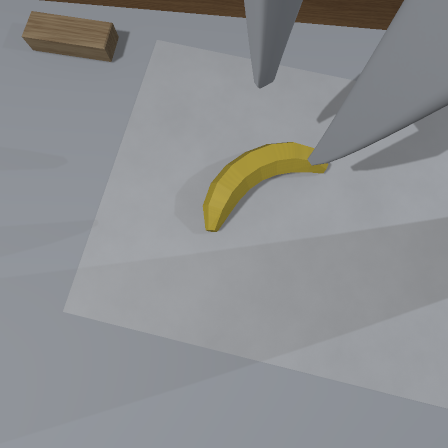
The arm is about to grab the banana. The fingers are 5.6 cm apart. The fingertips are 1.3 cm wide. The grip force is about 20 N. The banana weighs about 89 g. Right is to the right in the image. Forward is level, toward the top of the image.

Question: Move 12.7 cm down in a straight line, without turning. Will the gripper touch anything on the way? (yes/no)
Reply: yes
